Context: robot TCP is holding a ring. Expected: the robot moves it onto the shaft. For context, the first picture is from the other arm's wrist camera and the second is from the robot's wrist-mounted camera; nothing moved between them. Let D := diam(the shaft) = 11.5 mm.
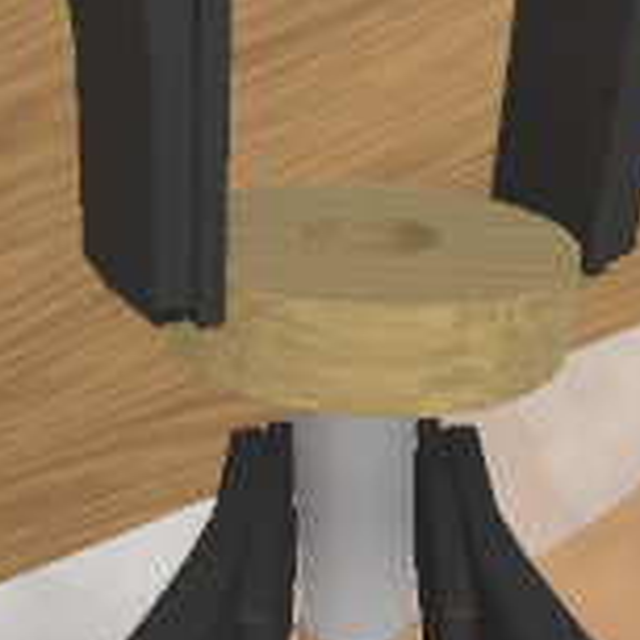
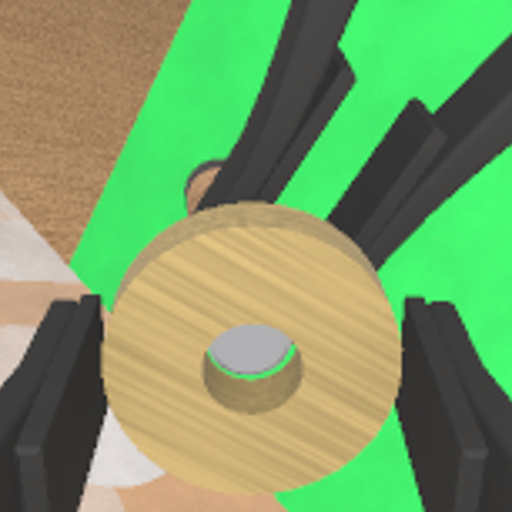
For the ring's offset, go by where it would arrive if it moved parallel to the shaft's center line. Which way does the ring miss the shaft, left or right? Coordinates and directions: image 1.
right

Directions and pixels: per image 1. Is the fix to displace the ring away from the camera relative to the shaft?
Yes

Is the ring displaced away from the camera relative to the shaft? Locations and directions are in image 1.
No

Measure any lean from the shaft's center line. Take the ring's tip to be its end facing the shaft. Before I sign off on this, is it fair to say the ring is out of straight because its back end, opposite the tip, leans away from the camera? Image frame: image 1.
Yes

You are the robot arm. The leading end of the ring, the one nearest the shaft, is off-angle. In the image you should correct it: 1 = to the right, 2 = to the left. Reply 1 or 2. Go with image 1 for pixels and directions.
1
